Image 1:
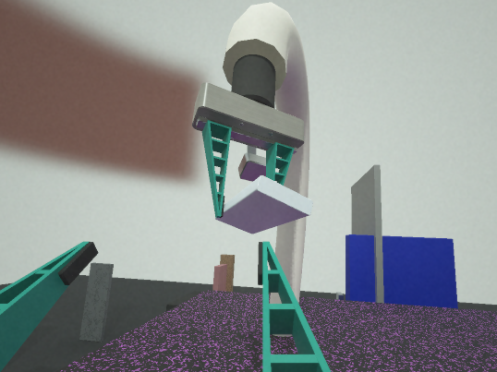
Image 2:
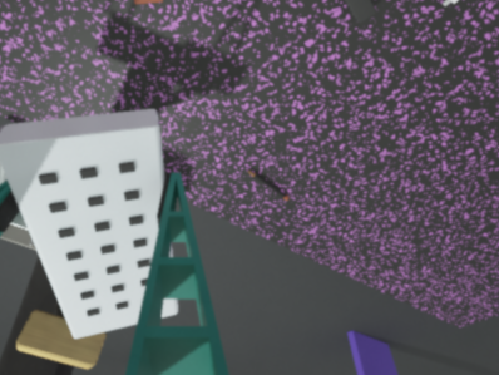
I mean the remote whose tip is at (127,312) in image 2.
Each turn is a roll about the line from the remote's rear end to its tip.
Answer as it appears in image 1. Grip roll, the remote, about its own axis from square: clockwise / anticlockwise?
Clockwise
